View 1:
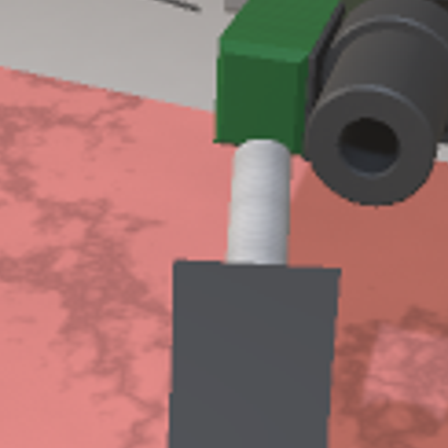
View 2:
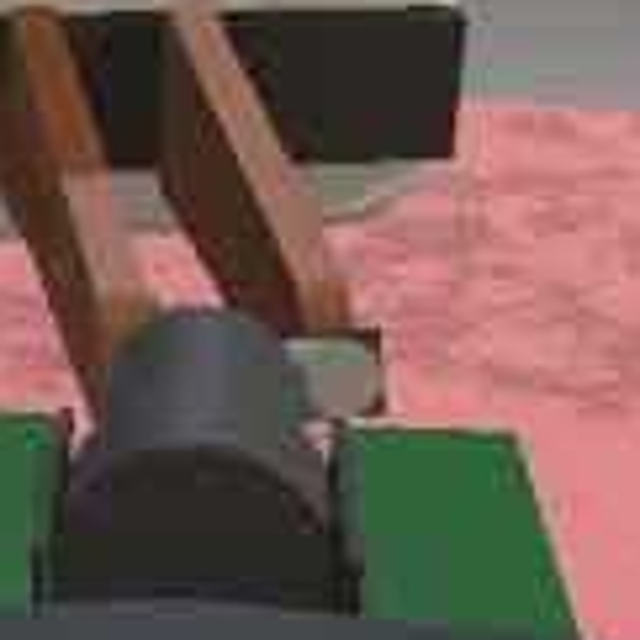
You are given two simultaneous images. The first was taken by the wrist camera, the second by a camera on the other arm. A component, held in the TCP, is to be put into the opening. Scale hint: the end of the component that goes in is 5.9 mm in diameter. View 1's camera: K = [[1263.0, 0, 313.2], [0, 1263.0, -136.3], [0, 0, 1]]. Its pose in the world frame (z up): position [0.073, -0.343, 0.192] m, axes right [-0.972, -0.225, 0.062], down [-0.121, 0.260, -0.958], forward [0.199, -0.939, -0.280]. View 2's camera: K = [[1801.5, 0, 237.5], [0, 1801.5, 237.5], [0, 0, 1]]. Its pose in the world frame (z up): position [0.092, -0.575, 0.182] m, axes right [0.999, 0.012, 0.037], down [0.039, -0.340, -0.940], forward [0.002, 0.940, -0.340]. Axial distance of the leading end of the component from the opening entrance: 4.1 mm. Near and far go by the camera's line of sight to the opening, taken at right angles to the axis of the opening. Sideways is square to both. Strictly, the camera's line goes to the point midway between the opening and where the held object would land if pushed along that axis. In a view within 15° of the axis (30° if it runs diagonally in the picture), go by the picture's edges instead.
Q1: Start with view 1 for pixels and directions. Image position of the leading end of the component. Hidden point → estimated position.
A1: (262, 156)
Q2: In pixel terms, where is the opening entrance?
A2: (368, 148)
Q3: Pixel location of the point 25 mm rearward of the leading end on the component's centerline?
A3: (249, 393)
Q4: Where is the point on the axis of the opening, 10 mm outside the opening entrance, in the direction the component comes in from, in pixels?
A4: (351, 195)
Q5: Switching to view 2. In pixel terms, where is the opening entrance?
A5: (203, 392)
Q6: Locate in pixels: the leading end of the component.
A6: (343, 379)
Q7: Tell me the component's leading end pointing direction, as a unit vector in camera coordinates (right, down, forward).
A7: [0.22, -0.07, -0.97]
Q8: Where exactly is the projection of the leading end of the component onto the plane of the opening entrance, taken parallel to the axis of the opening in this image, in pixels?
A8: (346, 405)
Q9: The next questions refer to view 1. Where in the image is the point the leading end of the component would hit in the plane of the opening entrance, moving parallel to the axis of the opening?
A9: (272, 138)
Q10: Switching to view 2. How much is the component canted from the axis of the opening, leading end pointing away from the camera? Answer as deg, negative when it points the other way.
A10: -24
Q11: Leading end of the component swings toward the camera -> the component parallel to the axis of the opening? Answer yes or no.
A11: no
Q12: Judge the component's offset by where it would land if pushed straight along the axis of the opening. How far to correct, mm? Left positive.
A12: 10 mm
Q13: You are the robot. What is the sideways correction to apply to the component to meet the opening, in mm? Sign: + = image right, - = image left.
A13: -10 mm
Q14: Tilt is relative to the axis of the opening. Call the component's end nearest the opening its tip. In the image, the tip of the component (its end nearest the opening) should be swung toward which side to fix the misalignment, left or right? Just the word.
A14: left
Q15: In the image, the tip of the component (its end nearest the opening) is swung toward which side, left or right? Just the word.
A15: right
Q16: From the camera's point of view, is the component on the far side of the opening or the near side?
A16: The far side
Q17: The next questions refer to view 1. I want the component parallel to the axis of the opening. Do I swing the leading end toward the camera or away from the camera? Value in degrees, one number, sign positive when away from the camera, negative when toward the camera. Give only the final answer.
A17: 21
